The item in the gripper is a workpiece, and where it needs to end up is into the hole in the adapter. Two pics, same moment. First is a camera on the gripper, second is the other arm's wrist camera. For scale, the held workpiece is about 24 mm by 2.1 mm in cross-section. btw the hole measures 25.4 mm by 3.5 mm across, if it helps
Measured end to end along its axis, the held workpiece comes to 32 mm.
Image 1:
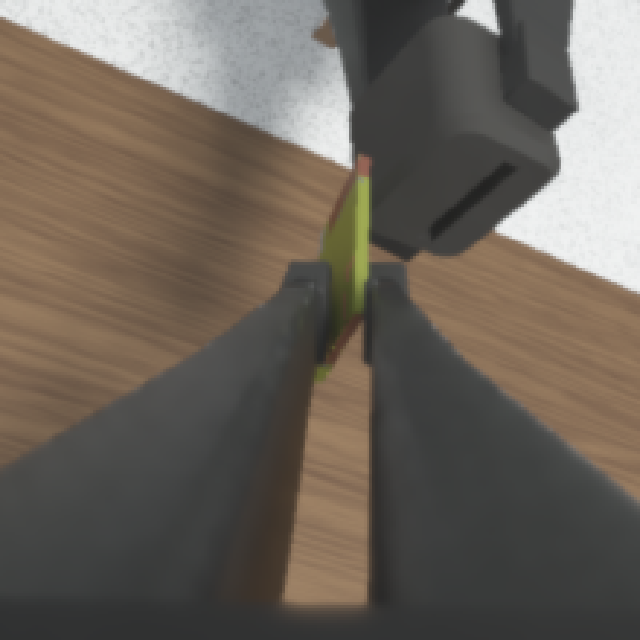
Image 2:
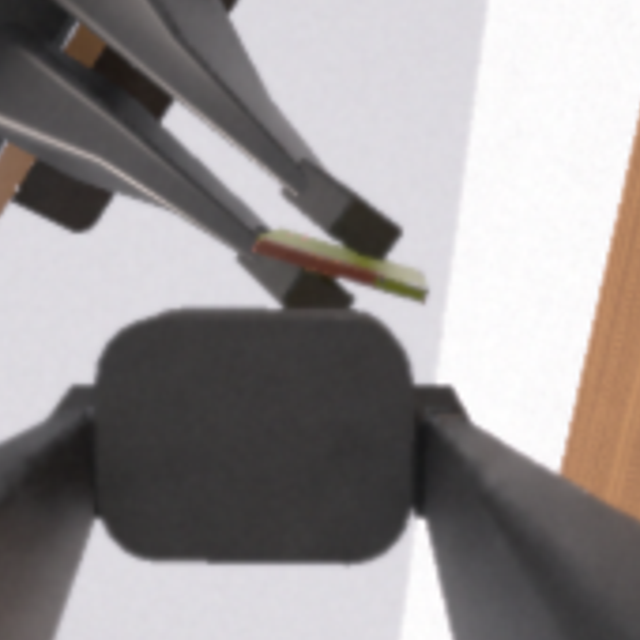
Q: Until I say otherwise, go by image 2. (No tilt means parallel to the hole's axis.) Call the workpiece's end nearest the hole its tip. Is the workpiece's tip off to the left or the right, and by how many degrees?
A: The left, 3°
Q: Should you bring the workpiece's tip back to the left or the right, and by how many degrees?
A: The right, 3°
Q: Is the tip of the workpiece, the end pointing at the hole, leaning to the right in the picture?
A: No
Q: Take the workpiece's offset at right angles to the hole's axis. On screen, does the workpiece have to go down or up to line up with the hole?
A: Down
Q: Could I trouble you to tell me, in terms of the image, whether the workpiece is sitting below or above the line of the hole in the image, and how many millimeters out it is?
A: Above, 20.9 mm
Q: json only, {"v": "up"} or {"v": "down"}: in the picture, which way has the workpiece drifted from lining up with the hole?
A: {"v": "up"}
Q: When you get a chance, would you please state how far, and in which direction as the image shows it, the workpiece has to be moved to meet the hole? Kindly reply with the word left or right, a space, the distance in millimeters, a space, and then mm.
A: left 9.9 mm
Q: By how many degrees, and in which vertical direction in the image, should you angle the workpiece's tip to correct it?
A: 4° up
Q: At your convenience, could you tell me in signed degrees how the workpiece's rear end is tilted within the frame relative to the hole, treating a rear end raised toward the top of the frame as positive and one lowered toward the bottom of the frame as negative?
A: +4°
